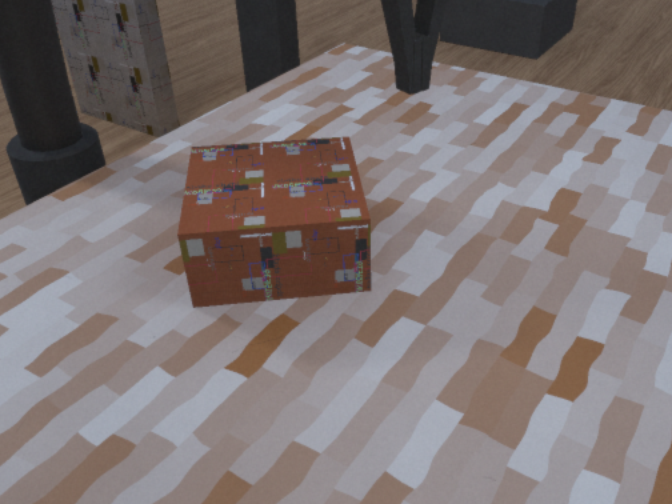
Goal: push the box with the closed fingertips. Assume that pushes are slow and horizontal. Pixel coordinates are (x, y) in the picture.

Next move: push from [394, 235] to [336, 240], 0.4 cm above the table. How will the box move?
It slides along with almost no turn.
